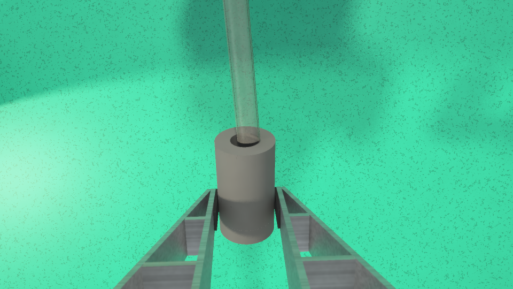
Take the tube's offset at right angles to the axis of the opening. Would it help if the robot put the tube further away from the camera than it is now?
Yes
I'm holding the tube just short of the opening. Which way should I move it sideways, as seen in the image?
Left.
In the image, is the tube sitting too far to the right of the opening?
Yes
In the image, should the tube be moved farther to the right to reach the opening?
No
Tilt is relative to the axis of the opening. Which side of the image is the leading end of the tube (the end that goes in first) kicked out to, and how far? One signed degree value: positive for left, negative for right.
-4°
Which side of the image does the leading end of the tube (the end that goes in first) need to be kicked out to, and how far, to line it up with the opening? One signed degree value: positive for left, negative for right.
4°
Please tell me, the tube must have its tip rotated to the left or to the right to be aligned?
To the left.
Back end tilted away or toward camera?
away
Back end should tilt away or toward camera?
toward
